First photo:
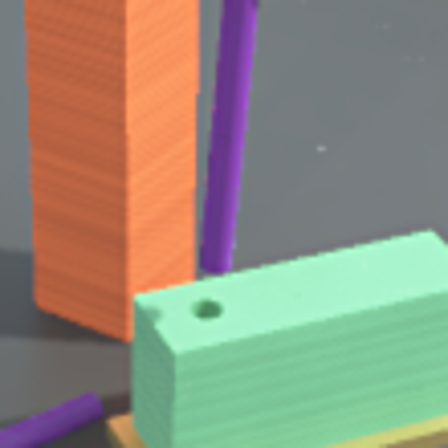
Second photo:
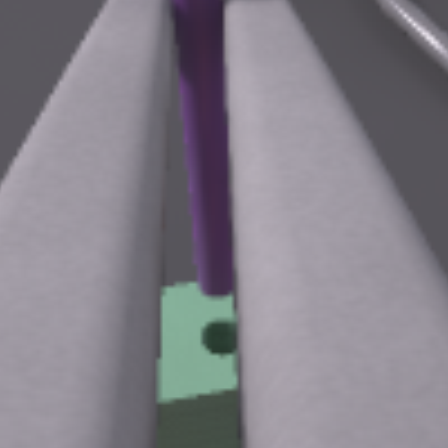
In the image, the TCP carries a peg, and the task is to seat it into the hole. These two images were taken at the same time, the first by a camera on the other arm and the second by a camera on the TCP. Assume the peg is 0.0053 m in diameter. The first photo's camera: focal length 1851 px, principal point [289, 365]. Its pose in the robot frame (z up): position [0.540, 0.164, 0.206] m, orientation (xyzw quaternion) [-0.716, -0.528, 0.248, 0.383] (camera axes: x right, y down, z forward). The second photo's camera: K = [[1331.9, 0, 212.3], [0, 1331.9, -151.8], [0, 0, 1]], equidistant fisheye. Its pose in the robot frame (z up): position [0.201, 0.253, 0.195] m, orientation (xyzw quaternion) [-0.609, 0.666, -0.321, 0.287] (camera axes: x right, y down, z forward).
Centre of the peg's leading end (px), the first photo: [215, 264]
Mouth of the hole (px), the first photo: [206, 309]
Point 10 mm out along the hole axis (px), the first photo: [207, 259]
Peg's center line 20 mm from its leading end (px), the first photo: [225, 158]
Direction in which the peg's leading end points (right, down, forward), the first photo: [-0.10, 0.80, 0.59]
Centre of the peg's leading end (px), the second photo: [217, 282]
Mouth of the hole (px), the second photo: [222, 337]
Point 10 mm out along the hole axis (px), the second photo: [223, 300]
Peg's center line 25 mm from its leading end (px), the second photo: [209, 167]
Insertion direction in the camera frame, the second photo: [-0.01, 0.78, 0.63]
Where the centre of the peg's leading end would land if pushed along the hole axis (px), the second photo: [217, 321]
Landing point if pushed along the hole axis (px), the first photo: [213, 317]
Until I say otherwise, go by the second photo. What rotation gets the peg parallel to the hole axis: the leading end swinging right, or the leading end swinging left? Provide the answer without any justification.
Left
